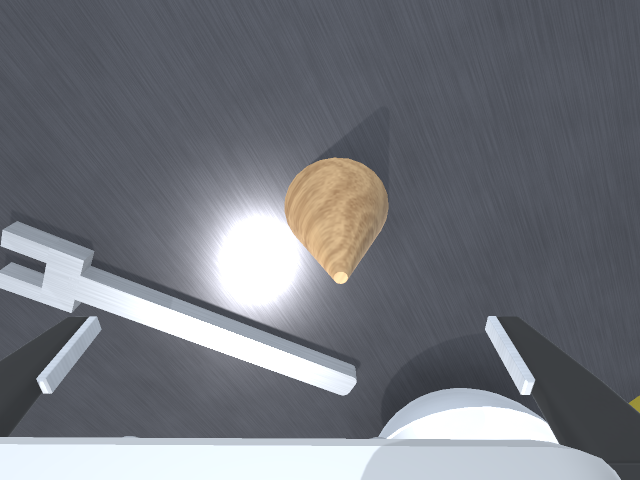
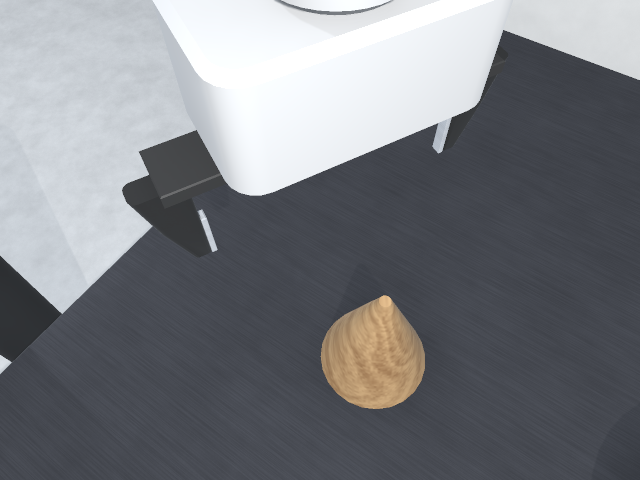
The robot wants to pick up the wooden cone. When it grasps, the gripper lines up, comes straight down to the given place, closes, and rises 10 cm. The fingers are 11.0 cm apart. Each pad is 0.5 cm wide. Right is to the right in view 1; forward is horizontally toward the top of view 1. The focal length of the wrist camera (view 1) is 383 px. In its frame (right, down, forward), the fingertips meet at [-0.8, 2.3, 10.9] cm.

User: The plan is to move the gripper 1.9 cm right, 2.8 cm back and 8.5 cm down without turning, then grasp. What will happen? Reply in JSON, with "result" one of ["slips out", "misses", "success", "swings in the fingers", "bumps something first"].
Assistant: {"result": "success"}
